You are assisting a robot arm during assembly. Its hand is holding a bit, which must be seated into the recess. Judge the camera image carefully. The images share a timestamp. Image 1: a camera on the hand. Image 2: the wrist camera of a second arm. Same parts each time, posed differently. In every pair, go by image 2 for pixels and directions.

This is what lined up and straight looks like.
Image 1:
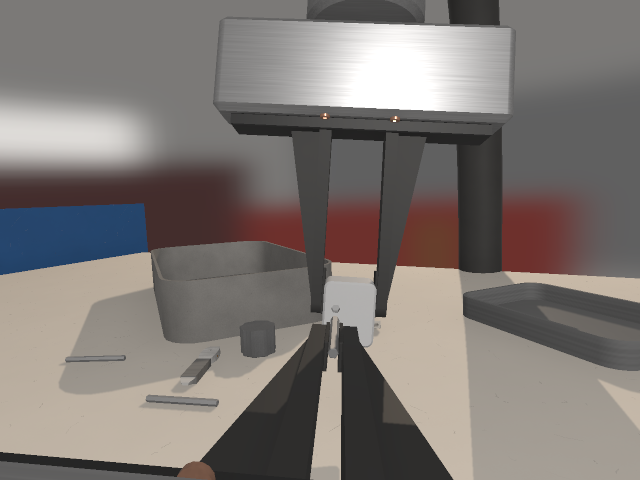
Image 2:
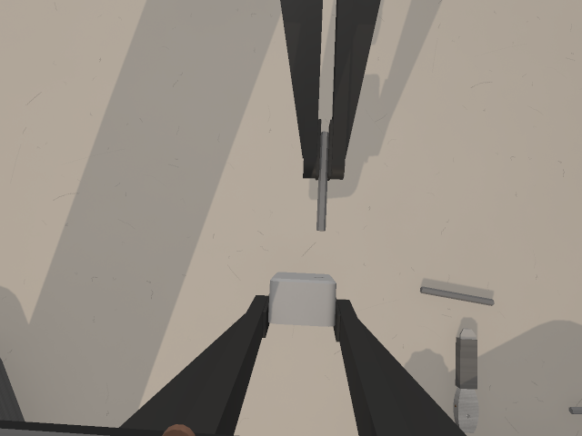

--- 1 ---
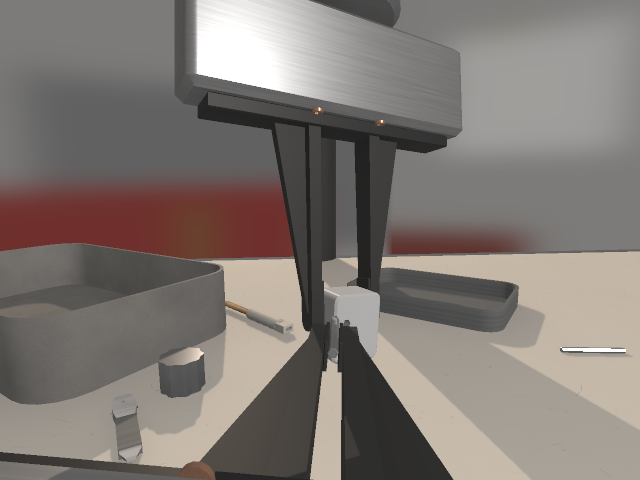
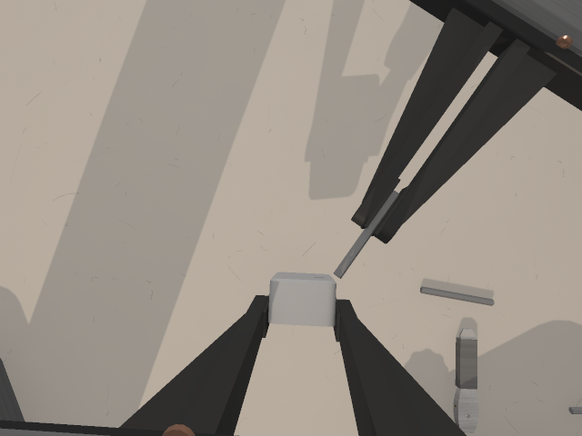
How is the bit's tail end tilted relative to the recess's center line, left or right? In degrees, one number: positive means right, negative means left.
32.9
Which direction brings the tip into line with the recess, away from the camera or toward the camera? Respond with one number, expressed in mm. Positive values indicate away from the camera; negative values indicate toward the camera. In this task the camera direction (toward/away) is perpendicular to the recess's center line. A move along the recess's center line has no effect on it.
2
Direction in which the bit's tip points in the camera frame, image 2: [-0.58, 0.81, -0.03]
